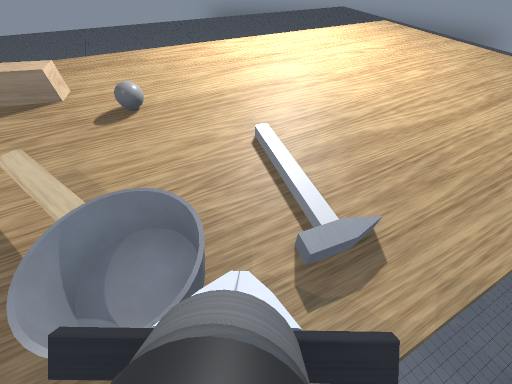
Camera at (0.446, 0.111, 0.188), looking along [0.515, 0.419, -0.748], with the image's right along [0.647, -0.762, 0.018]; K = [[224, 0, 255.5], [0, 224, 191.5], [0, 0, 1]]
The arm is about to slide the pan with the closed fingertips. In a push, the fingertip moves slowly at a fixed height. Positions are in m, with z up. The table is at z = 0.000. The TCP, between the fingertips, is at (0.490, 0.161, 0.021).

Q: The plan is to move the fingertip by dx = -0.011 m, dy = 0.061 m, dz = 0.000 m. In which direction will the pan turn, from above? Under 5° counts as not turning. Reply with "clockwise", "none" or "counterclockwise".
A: counterclockwise
